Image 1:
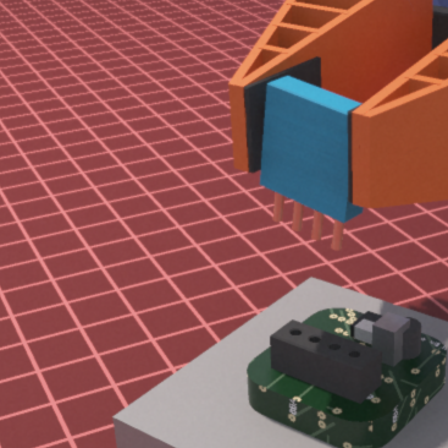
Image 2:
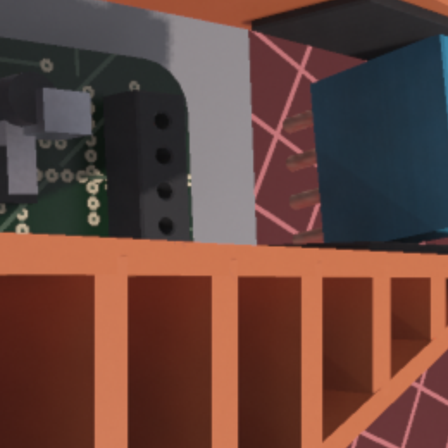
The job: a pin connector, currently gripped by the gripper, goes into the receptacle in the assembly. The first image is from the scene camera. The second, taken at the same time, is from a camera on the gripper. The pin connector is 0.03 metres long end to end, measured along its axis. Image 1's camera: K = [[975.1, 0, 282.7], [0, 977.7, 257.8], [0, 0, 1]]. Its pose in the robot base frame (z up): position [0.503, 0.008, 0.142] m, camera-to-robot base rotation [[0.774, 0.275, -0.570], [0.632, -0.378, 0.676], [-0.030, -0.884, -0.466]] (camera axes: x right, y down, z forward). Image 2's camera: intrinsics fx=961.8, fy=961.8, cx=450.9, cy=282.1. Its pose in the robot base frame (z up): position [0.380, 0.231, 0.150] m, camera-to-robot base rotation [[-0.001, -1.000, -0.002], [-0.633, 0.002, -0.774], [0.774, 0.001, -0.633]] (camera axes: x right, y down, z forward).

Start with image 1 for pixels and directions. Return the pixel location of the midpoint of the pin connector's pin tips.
(306, 233)
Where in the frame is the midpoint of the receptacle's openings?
(324, 342)
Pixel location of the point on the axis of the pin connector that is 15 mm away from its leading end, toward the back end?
(313, 166)
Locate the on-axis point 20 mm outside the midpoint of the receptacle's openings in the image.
(323, 259)
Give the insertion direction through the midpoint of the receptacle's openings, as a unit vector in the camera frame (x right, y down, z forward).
[0.03, 0.88, 0.47]
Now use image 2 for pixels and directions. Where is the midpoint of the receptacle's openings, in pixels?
(165, 173)
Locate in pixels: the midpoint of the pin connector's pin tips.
(293, 183)
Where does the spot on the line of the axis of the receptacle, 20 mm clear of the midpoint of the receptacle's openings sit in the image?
(253, 162)
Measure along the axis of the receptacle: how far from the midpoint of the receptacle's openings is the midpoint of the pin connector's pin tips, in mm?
25.9 mm
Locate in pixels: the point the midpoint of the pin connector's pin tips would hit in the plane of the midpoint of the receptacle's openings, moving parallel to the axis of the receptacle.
(175, 194)
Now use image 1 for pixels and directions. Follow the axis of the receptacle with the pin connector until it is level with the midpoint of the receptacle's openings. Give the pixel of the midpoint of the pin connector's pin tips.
(308, 341)
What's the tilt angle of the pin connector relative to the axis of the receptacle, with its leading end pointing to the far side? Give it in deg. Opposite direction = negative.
4
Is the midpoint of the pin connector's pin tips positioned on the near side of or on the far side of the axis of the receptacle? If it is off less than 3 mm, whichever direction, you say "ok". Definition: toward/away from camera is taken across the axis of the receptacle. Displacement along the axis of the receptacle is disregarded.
ok
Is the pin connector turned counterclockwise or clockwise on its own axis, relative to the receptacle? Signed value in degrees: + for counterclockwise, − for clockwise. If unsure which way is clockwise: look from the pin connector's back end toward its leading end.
-3
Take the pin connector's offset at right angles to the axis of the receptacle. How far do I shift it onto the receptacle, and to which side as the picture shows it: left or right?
3.5 mm to the right
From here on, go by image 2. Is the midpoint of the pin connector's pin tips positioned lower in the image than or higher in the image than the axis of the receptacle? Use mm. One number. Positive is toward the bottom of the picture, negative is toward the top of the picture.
3.2
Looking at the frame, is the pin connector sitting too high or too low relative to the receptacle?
Too low
